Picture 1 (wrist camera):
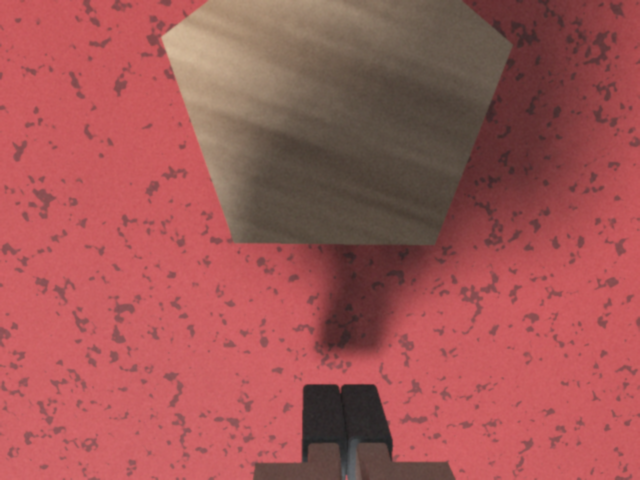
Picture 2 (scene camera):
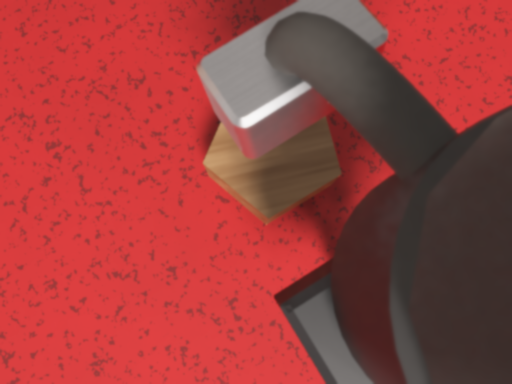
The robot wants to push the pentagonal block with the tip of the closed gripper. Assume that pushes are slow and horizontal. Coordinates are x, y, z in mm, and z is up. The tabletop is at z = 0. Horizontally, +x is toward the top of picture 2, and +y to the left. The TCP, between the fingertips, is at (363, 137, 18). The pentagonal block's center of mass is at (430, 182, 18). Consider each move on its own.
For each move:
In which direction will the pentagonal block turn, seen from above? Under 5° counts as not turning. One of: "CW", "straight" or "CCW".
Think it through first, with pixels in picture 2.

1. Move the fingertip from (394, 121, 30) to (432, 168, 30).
Center of mass: (272, 154)
Path: (388, 214) to (299, 147)
Looking along the push, its line passes 10 mm right of the center of mass.
Pushing on the right turns it counterclockwise.
Answer: CCW

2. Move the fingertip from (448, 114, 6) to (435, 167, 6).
Center of mass: (272, 154)
Path: (383, 132) to (296, 152)
Looking along the push, its line passes 1 mm right of the center of mass.
That leaves almost no lever to turn it.
Answer: straight

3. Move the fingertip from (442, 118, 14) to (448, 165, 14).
Center of mass: (272, 154)
Path: (380, 137) to (300, 128)
Looking along the push, its line passes 19 mm right of the center of mass.
Pushing on the right turns it counterclockwise.
Answer: CCW
